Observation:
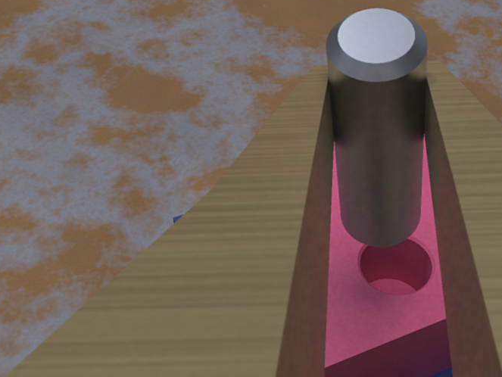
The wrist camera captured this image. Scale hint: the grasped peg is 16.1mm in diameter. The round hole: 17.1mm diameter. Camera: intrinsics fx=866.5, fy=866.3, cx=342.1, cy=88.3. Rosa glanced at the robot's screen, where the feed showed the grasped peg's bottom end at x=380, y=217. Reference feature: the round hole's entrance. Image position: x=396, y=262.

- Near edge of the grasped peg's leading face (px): x=377, y=243
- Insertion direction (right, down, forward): [-0.05, 0.75, 0.66]
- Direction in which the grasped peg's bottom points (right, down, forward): [0.05, 0.66, 0.75]
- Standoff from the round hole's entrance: 30 mm
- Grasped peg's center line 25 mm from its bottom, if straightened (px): x=391, y=127
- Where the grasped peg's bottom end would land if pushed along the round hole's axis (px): x=369, y=305
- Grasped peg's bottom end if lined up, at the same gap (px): x=409, y=174
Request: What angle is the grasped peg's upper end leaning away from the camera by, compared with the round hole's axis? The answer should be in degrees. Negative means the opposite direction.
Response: -8
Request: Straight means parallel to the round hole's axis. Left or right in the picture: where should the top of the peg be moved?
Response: Right
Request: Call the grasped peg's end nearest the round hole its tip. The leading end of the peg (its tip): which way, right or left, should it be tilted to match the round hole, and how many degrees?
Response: Left, 4°
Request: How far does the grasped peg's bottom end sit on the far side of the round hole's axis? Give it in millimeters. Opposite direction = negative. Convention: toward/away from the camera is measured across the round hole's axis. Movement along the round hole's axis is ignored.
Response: -13
